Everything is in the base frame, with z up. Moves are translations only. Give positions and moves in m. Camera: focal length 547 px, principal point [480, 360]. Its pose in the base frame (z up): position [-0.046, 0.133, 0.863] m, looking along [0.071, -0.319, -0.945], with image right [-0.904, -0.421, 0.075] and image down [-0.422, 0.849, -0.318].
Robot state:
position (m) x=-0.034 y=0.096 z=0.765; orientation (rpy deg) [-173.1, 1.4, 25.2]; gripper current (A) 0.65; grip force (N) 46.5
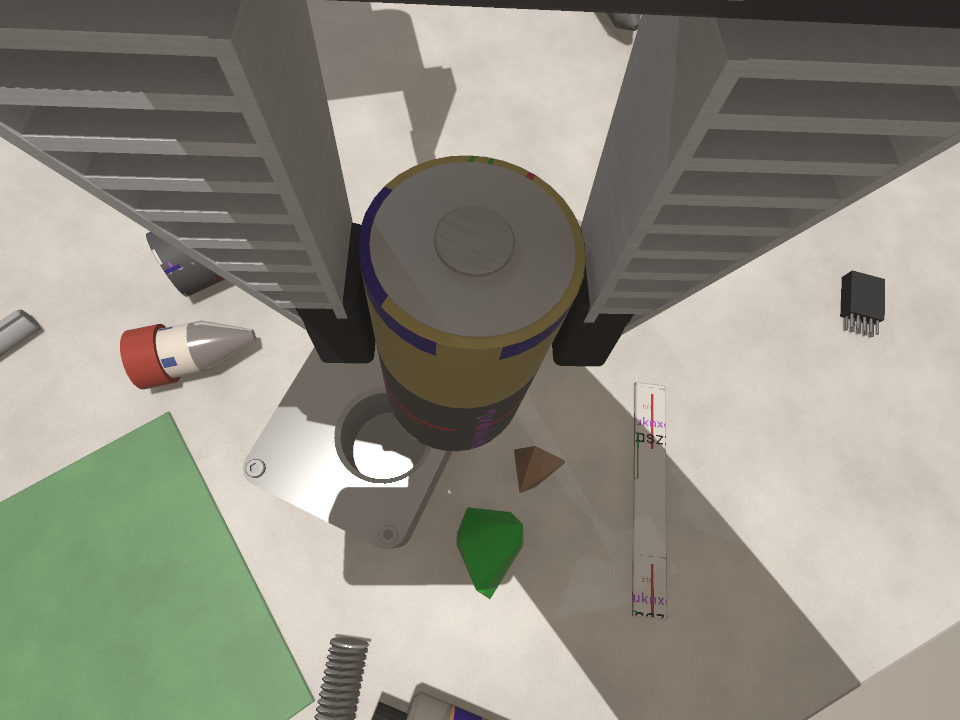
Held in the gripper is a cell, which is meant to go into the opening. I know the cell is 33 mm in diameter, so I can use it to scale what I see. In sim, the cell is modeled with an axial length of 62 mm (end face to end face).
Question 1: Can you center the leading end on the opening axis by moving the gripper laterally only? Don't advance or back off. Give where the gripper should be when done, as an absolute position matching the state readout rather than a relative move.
x=-0.010 y=0.104 z=0.765
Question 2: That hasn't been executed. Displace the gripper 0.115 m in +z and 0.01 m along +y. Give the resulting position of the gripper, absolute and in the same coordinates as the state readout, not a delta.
x=-0.034 y=0.106 z=0.880
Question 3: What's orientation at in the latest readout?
[-173.1, 1.4, 25.2]
